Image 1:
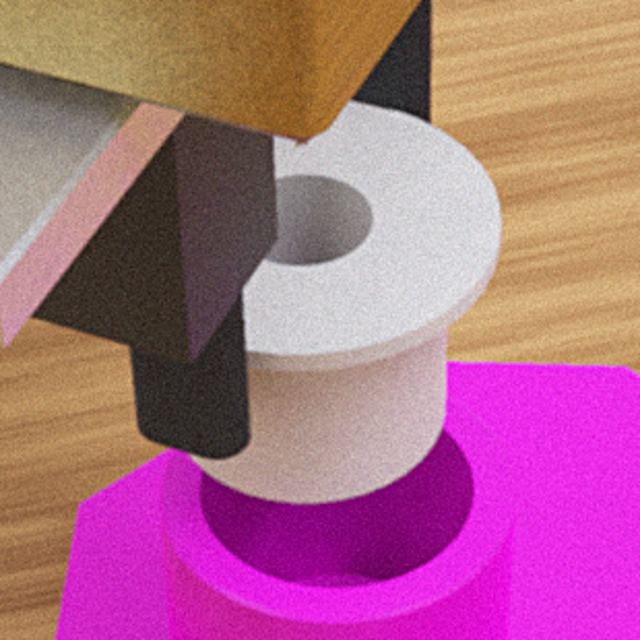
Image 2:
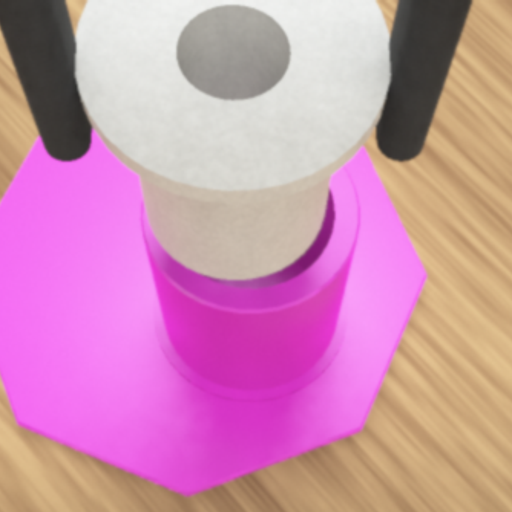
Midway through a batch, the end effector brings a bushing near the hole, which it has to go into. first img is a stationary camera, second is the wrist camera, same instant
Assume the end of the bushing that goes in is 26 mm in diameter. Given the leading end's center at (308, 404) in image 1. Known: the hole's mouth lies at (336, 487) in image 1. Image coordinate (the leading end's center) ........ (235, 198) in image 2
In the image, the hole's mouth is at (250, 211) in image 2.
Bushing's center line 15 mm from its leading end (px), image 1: (304, 286)
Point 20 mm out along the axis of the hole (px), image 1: (334, 332)
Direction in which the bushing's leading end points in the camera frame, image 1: [0.07, 0.70, 0.71]
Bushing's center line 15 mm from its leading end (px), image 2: (234, 111)
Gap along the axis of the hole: 8 mm
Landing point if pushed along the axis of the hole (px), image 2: (236, 233)
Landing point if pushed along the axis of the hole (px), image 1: (309, 461)
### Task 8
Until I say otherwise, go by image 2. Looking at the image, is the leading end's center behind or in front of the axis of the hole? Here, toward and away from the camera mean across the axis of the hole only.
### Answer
In front
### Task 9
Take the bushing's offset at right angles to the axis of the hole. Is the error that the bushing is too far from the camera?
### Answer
No
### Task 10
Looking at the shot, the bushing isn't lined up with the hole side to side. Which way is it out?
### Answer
Left
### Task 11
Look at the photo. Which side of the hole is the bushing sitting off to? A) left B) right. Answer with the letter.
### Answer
A
